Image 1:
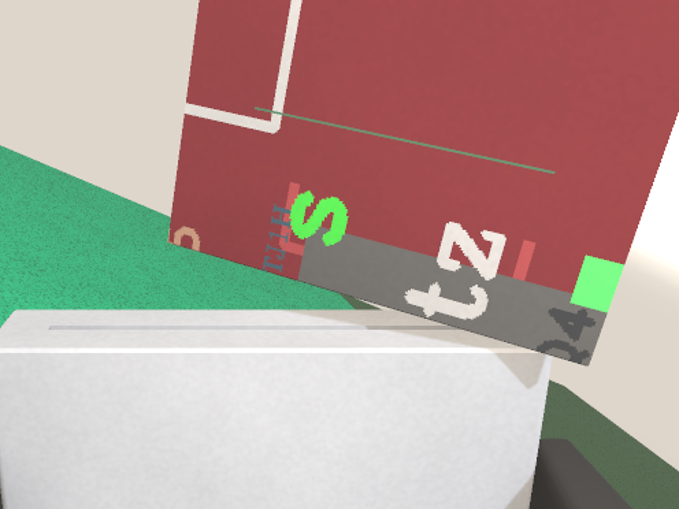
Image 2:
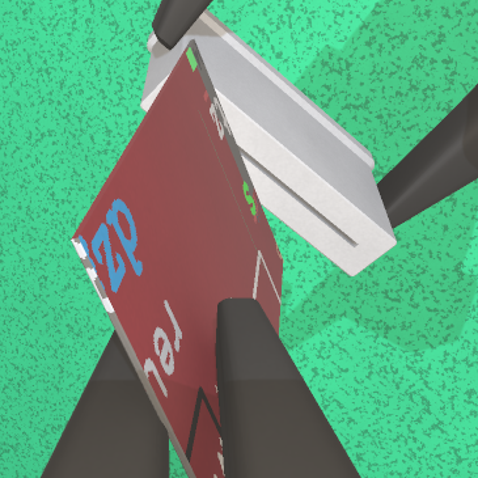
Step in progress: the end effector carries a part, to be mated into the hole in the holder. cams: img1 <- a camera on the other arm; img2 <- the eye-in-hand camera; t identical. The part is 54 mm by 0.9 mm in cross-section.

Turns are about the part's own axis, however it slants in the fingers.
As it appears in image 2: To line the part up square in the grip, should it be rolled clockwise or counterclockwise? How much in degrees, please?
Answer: 23° clockwise
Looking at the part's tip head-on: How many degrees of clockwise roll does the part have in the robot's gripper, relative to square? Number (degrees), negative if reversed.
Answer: +23
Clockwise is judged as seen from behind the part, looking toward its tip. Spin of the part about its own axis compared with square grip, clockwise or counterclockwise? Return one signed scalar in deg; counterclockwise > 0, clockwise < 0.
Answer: +23
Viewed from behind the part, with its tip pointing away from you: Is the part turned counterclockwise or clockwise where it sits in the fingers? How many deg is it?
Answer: 23° counterclockwise
